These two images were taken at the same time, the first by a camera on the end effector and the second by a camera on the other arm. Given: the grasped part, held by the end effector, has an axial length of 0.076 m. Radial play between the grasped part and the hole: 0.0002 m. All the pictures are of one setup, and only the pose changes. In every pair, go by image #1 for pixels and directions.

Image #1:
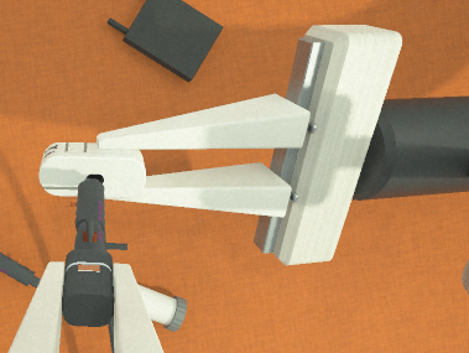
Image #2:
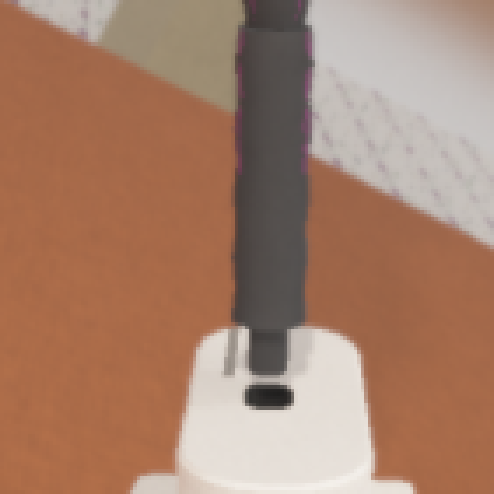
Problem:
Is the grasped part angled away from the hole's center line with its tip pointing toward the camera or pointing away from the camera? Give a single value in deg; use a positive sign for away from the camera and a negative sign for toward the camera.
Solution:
0

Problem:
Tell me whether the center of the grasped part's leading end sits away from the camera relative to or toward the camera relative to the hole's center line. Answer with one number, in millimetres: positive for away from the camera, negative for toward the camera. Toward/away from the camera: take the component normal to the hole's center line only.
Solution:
0.2

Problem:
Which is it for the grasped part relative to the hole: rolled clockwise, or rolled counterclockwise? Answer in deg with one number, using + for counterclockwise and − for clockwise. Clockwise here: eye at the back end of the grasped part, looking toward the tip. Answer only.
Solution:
0

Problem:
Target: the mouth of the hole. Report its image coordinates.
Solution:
(95, 179)

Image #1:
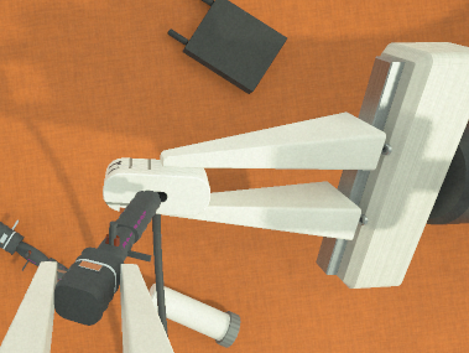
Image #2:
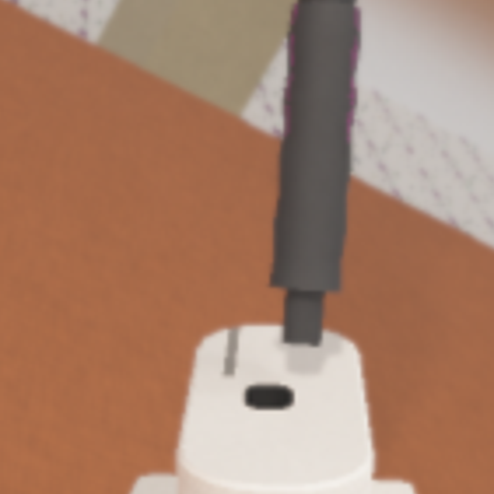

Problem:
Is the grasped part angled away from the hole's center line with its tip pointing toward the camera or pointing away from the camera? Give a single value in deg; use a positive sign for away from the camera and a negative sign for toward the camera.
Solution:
5

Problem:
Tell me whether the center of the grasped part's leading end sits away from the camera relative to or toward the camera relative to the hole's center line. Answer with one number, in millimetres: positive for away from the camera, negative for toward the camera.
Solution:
-3.5

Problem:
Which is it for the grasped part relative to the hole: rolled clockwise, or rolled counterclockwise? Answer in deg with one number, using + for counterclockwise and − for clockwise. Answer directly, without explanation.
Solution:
-1

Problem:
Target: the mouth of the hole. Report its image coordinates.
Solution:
(158, 197)

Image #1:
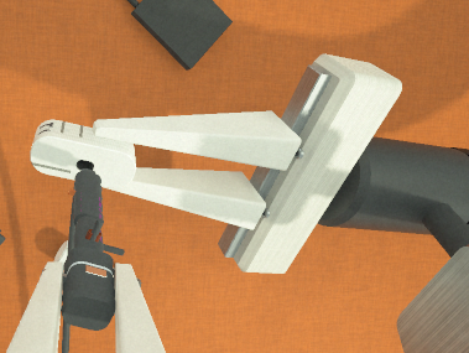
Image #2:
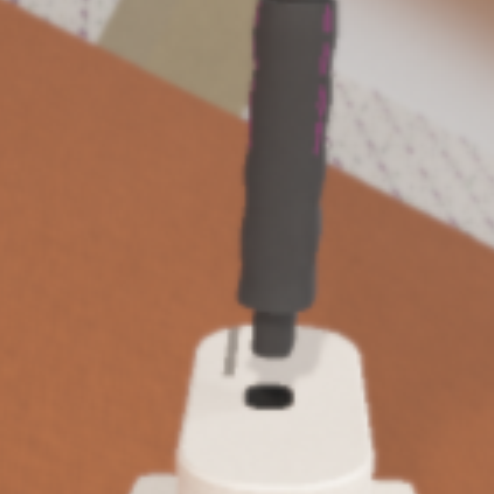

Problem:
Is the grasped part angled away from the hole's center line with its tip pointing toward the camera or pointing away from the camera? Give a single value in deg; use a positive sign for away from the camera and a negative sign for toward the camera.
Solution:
2

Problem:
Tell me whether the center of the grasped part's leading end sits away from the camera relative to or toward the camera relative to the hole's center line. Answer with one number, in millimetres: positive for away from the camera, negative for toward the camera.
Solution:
-0.1

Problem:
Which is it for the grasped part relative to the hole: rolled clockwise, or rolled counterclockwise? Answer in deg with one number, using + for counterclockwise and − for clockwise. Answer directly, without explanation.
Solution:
-7

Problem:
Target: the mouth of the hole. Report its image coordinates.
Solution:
(85, 165)

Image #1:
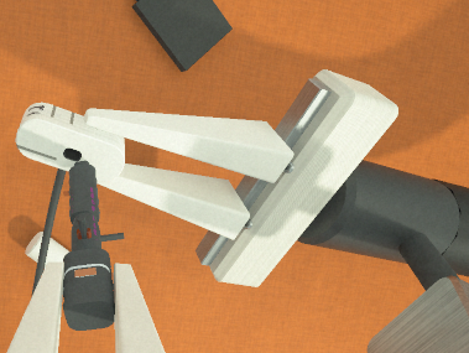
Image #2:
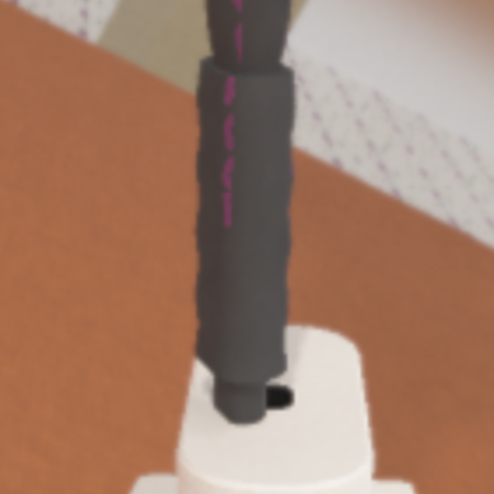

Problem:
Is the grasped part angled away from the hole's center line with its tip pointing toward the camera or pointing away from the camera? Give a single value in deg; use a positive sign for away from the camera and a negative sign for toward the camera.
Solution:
-1

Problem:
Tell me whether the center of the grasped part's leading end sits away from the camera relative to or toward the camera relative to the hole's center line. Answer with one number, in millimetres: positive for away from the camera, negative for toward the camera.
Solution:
3.9

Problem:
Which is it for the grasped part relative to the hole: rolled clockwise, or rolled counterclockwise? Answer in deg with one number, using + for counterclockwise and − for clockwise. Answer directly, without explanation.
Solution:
28

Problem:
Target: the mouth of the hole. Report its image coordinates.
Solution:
(72, 154)

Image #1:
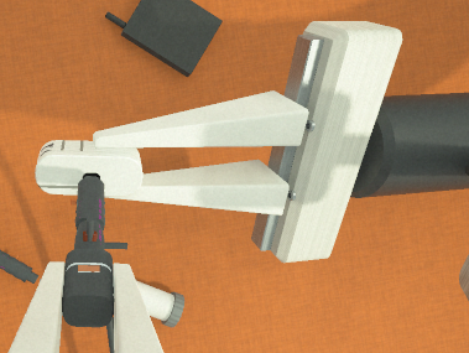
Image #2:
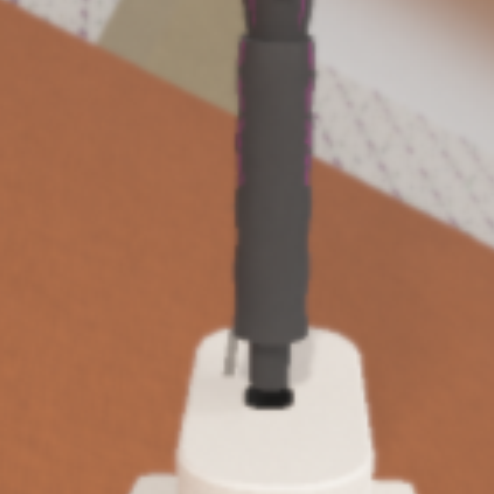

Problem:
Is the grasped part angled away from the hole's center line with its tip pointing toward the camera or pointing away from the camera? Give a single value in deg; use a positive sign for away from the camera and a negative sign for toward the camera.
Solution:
0

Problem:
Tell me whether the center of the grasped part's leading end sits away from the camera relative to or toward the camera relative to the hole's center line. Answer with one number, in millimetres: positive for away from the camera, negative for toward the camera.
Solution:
0.0

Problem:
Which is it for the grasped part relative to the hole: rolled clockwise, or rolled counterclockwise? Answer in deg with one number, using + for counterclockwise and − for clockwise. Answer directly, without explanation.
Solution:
0

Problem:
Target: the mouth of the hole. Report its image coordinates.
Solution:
(91, 178)
